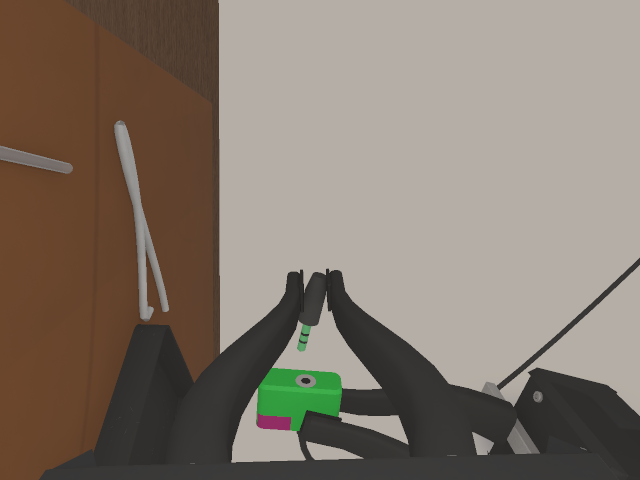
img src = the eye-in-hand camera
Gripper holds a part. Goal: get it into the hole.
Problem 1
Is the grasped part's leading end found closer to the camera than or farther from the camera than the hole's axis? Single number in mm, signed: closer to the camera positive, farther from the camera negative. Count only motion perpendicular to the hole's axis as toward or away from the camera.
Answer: -3.5
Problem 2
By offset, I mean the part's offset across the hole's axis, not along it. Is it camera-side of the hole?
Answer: No.
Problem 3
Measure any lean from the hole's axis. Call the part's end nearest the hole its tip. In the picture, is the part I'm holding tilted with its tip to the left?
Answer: Yes
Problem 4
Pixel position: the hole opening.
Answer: [305, 380]
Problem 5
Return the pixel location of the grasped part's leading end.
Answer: [300, 349]
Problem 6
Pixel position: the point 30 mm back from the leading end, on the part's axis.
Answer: [317, 284]
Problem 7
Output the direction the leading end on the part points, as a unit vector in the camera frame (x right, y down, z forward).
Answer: [-0.22, 0.92, 0.31]
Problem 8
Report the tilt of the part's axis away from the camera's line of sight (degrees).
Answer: 57°
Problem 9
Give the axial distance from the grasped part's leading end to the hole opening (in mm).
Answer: 12.2 mm
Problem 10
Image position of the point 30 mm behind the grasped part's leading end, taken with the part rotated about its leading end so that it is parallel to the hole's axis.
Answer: [307, 283]
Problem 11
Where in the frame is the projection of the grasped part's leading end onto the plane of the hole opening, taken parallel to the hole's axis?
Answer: [298, 374]
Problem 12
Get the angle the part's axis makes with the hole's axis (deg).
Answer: 8°
